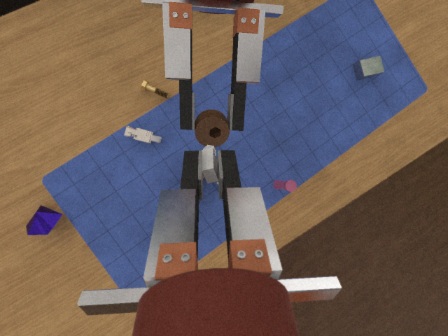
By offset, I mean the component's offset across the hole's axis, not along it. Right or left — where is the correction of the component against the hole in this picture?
Right
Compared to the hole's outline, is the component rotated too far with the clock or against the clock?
against
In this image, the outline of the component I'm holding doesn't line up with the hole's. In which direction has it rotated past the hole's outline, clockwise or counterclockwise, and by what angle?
Counterclockwise, 17°.
